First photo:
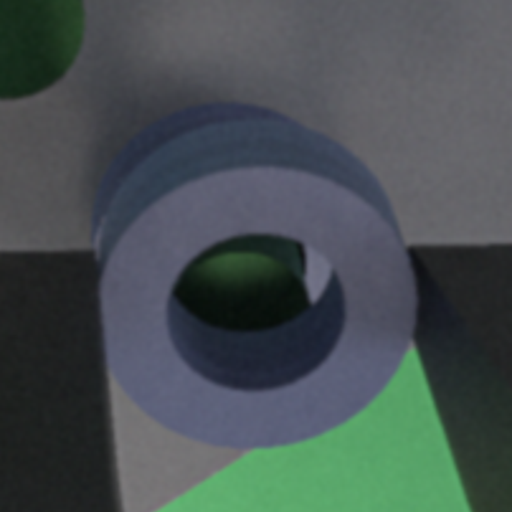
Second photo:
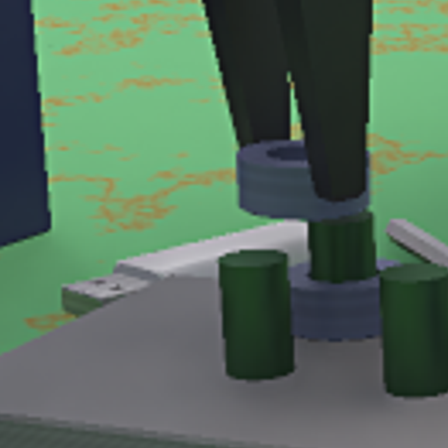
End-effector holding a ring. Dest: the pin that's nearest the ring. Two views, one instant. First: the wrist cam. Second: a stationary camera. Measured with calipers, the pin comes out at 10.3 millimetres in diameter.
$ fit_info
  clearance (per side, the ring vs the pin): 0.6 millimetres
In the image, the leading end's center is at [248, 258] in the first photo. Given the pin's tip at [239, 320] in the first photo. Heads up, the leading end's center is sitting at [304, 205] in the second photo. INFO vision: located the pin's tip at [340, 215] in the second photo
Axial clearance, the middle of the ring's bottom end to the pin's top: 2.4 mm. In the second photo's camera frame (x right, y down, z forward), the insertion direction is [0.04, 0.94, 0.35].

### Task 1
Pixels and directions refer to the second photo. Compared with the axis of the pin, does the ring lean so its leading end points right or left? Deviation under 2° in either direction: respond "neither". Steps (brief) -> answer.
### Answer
Leading end at [304, 205]
10 mm back along its center line: [303, 140]
If it were straight, that would be at [300, 140]
The difference has a component of 3.2 px right
At about 6.64 px/mm, that's 3.2 / 6.64 = 0.5 mm
Its rear end leans asin(0.5 / 10) = 3° that way, so its leading end points left
So: left
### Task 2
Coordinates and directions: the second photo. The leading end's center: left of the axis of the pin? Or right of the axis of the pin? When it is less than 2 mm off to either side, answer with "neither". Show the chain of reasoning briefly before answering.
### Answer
Leading end at [304, 205], pin at [340, 215]
Gap along the axis ≈ 2.4 mm
Pushed straight on, it lands at [304, 220]
Its miss has a component of 35.6 px left
Scale that way ≈ 6.56 px/mm
Offset = 35.6 / 6.56 = 5.4 mm
So: left
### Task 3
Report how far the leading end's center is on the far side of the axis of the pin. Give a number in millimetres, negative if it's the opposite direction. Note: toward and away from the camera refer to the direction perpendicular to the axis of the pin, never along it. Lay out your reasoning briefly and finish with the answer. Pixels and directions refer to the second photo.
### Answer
The second photo: leading end at [304, 205], pin at [340, 215]
The first photo: leading end at [248, 258], pin at [239, 320]
Let g be the gap along the axis, d the offset away from the second photo's camera, and s the offset to the right in the second photo
s ≈ -5.4 mm
In the second photo it looks 1.8 mm out along the axis: 0.97 g + 0.24 d = 1.8
In the first photo it looks 1.3 mm across the axis (right is positive): 0.82 d - 0.57 s = 1.3
Solving: g = 2.4 mm, d = -2.2 mm
So: -2.2
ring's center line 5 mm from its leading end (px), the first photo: [252, 292]
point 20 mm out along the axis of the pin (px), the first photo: [264, 463]
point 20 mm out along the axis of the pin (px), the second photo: [333, 85]
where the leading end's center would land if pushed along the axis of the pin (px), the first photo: [245, 243]
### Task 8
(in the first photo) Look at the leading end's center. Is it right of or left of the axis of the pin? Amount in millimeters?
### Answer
right, 1.4 mm
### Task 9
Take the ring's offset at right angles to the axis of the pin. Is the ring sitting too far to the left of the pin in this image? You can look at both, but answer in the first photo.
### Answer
No
